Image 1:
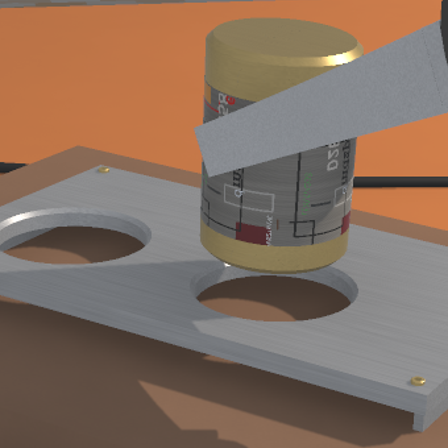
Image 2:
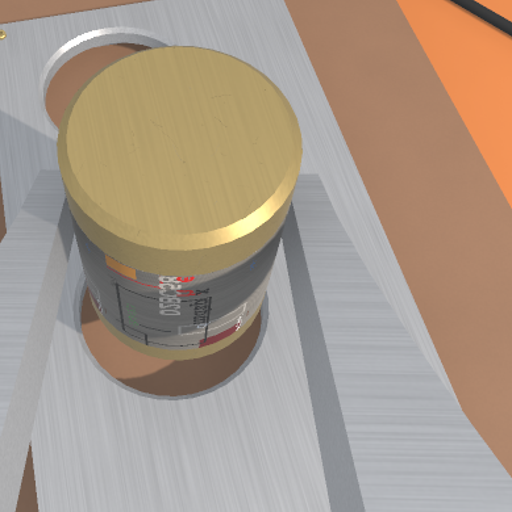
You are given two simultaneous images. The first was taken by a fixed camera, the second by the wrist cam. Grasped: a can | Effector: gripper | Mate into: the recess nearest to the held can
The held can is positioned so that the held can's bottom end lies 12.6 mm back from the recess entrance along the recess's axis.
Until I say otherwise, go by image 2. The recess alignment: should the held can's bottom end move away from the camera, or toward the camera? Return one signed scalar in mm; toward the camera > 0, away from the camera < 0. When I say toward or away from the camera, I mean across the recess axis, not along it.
2
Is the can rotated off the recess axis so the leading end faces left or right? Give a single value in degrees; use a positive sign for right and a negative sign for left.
0.0
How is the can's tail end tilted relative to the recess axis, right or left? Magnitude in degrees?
0.0 degrees
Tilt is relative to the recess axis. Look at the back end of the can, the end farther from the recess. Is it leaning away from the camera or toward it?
Toward it
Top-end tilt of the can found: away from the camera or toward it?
The top end is tilted 2.4° toward the camera.
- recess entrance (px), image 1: [274, 287]
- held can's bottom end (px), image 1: [273, 246]
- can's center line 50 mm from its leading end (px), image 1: [282, 89]
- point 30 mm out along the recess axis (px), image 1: [276, 195]
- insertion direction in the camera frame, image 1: [-0.06, 0.88, 0.47]
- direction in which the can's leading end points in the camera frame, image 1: [-0.09, 0.87, 0.49]
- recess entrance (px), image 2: [171, 302]
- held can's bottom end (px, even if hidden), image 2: [176, 275]
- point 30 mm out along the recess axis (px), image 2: [171, 250]
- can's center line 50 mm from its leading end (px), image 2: [178, 176]
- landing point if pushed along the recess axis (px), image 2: [176, 295]
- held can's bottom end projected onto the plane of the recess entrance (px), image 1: [272, 284]
